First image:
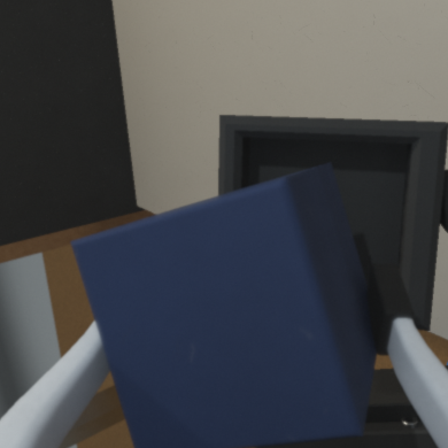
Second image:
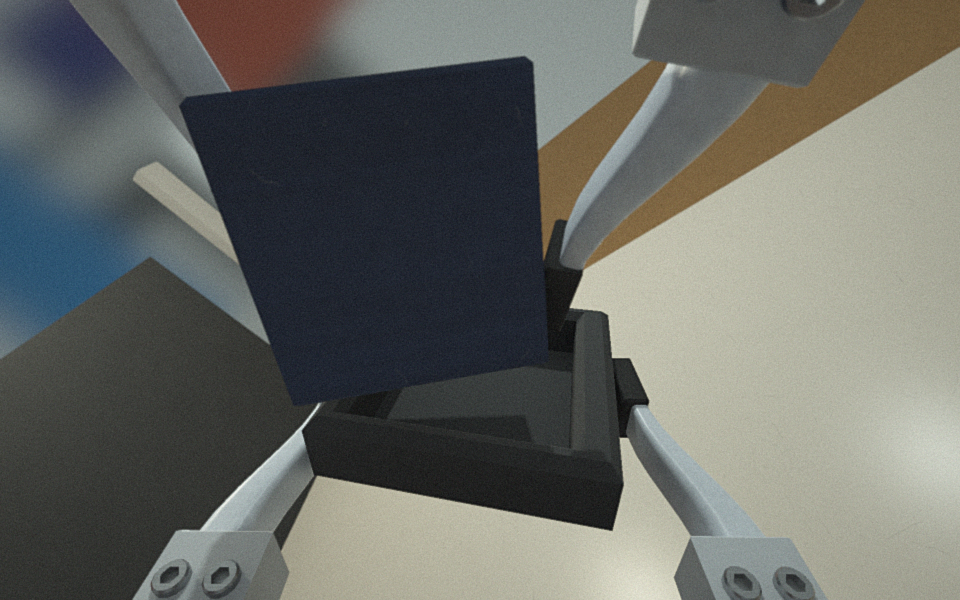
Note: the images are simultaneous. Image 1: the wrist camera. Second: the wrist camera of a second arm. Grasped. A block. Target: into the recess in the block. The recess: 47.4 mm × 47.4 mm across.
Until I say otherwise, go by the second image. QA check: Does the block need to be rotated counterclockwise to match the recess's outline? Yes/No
No
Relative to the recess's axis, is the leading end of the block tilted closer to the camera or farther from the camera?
closer
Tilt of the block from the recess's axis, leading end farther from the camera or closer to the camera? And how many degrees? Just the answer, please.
closer, 4°
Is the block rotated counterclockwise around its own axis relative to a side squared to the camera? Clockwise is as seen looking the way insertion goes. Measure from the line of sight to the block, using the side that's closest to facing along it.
no
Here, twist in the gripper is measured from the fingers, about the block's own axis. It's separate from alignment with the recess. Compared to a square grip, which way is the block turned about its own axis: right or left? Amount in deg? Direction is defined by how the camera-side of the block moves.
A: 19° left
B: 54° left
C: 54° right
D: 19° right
D
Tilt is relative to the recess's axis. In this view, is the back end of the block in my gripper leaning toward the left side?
Yes
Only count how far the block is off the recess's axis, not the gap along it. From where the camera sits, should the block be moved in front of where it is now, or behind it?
behind
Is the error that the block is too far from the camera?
No
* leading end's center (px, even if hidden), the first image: (275, 265)
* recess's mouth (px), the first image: (320, 224)
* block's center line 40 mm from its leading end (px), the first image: (221, 316)
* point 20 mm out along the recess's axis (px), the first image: (315, 241)
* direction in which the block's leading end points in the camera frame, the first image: [0.31, -0.12, 0.95]
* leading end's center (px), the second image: (422, 326)
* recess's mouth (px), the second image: (478, 353)
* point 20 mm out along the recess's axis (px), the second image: (478, 281)
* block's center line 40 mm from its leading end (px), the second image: (384, 132)
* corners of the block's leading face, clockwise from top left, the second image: (339, 300), (500, 274), (542, 363), (301, 405)
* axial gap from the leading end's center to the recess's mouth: 12.7 mm
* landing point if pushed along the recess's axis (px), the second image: (426, 371)
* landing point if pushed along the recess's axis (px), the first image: (281, 252)
